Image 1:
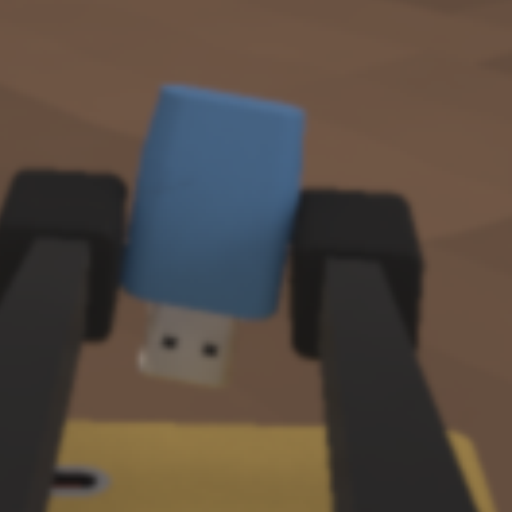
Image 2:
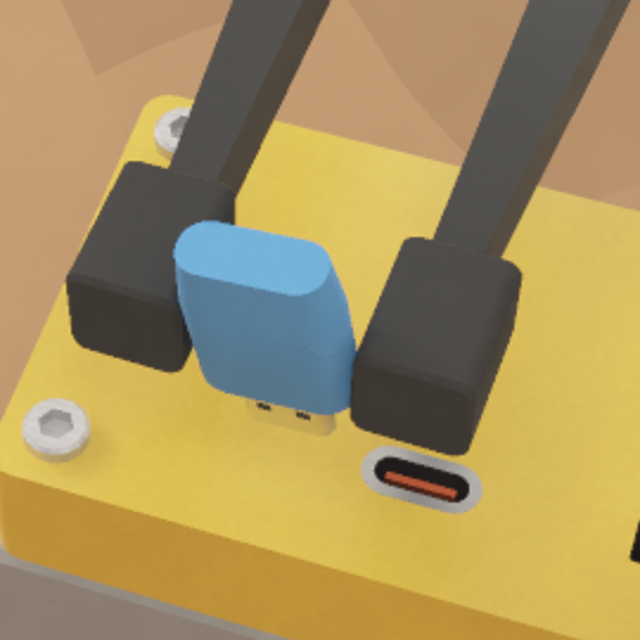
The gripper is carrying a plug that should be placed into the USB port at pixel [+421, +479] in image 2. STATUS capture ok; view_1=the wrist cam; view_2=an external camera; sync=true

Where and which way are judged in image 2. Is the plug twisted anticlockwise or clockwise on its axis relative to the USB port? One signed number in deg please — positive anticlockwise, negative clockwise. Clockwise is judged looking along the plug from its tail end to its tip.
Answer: -2
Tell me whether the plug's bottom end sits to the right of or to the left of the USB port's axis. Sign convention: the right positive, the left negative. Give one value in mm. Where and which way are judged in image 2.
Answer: -12
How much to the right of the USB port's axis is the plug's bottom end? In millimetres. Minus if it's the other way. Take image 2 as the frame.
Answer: -12
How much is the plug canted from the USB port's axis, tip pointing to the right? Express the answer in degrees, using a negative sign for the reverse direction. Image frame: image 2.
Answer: +10
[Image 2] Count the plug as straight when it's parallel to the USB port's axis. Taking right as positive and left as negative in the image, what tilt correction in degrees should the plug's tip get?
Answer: -10°
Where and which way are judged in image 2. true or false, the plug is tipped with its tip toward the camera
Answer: false
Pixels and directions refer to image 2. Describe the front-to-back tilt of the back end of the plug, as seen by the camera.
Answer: Leaning toward the camera
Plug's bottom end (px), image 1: [183, 378]
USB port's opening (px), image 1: [47, 480]
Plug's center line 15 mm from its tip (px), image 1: [212, 214]
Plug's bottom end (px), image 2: [292, 418]
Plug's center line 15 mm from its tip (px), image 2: [269, 328]
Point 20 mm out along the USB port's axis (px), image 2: [444, 353]
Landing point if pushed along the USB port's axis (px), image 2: [288, 469]
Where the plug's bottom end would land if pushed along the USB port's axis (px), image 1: [181, 468]
